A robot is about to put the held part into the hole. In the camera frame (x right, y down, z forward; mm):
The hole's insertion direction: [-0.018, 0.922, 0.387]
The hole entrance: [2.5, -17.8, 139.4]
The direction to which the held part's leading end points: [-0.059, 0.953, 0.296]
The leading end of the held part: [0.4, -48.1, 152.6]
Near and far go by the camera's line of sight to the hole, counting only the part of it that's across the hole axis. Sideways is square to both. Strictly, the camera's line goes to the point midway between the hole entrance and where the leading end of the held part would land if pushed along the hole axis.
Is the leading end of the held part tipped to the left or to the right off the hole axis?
Left
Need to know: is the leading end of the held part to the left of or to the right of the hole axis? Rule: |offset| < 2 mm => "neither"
Left
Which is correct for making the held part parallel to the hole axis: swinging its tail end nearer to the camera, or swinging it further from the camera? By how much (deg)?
6° nearer
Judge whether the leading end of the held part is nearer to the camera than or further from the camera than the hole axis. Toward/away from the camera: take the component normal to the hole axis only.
Further
